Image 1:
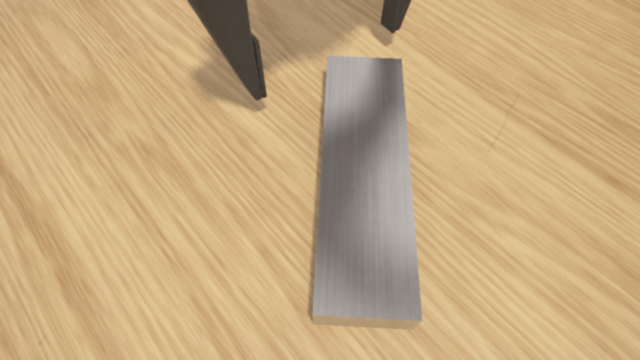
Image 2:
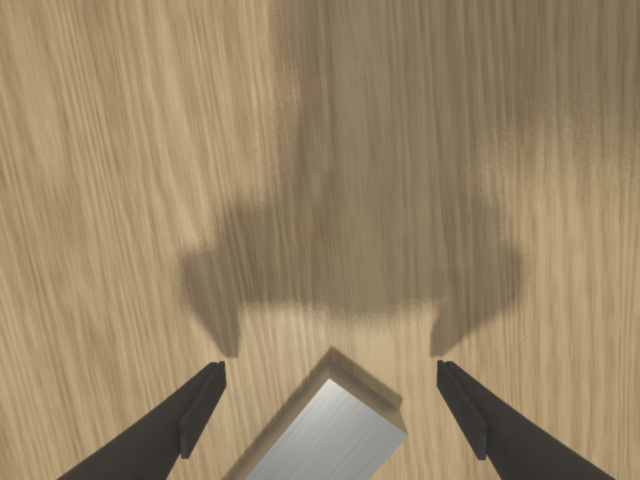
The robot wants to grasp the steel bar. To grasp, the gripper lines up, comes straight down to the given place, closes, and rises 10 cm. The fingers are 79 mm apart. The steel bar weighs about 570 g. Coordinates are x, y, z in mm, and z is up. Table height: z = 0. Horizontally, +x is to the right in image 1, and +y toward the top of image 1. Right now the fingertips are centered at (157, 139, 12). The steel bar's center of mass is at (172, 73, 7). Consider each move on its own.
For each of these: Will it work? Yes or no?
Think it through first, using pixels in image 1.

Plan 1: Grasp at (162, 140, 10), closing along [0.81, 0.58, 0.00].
Open fingertips: (272, 93) and (394, 32)
Their height above the table: 10 mm
Way in: clear.
The fingers overlap it by 5 mm from their tips.
They meet a corner or a slope.
That's too steep for friction to hold.
Answer: No

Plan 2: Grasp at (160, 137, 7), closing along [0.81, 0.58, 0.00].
Open fingertips: (269, 100) and (390, 38)
Their height above the table: 7 mm
Way in: clear.
The fingers overlap it by 7 mm from their tips.
They meet a corner or a slope.
That's too steep for friction to hold.
Answer: No

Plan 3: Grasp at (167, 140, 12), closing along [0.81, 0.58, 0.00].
Open fingertips: (282, 89) and (403, 28)
Their height above the table: 12 mm
Way in: clear.
The fingers overlap it by 3 mm from their tips.
They meet a corner or a slope.
That's too steep for friction to hold.
Answer: No

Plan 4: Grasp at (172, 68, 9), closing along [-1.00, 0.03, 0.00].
Open fingertips: (272, 176) and (455, 182)
Their height above the table: 9 mm
Way in: clear.
The fingers overlap it by 6 mm from their tips.
Width at the pads: 37 mm
Once gripped, the pads press on it head-on.
Weight: about 570 g
Center of mass: (364, 171), 5 mm horizontally from the middle of where it's gripped
The pads can hold that.
Answer: Yes

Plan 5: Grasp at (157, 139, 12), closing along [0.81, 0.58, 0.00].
Open fingertips: (261, 90) and (386, 29)
Their height above the table: 12 mm
Way in: clear.
The fingers overlap it by 2 mm from their tips.
They meet a corner or a slope.
That's too steep for friction to hold.
Answer: No

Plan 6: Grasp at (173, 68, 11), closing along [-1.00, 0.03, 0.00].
Open fingertips: (274, 172) and (458, 178)
Their height above the table: 11 mm
Way in: clear.
The fingers overlap it by 4 mm from their tips.
Width at the pads: 37 mm
Once gripped, the pads press on it head-on.
Weight: about 570 g
Center of mass: (364, 171), 4 mm horizontally from the middle of where it's gripped
The pads can hold that.
Answer: Yes
